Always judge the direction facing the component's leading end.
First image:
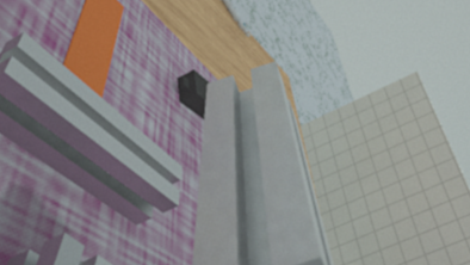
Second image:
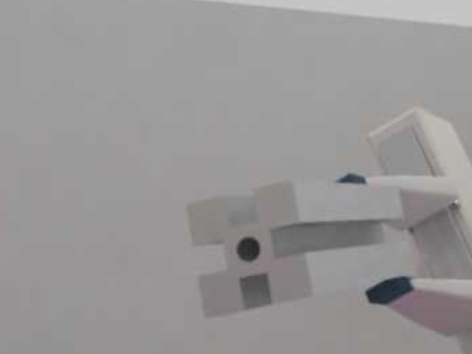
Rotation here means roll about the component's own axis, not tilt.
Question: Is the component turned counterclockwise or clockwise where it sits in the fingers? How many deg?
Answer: clockwise, 15.3°

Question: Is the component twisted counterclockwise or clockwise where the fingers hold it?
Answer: clockwise
